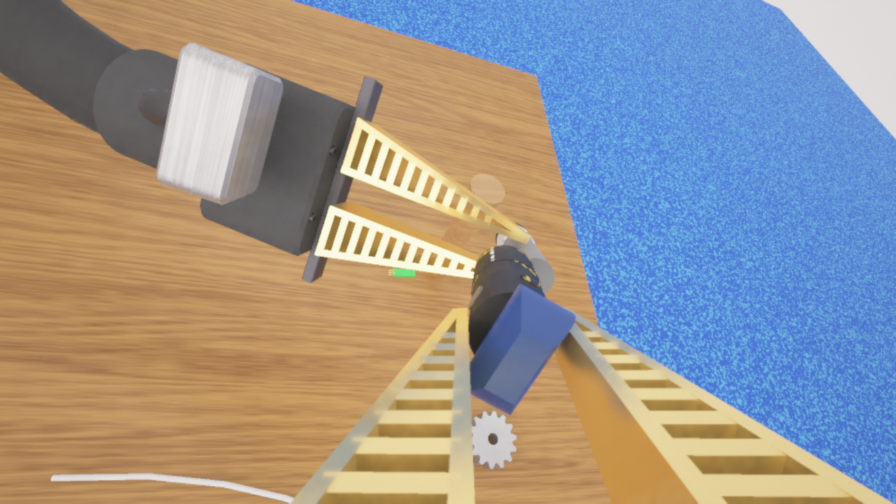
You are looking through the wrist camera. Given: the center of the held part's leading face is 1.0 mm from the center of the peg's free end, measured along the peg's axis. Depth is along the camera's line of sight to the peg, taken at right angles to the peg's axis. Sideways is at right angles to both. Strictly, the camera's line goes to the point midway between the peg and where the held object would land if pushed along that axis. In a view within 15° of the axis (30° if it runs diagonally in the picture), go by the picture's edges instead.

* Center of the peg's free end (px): [533, 277]
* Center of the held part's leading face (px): [503, 274]
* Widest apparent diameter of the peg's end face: 42 px
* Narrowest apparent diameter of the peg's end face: 39 px
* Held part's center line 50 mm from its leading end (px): [510, 320]
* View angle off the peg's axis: 21 degrees
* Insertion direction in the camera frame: [0.04, -0.25, 0.97]
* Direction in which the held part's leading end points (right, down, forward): [0.10, -0.23, 0.97]
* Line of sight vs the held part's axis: 17 degrees
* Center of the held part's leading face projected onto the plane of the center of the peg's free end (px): [503, 273]
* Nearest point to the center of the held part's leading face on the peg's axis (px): [534, 278]
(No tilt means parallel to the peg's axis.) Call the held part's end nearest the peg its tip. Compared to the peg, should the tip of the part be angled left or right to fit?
Left.
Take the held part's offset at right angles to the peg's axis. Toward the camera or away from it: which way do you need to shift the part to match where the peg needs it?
Away
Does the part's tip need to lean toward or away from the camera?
It needs to lean toward the camera.
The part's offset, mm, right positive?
-11 mm
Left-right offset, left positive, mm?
11 mm
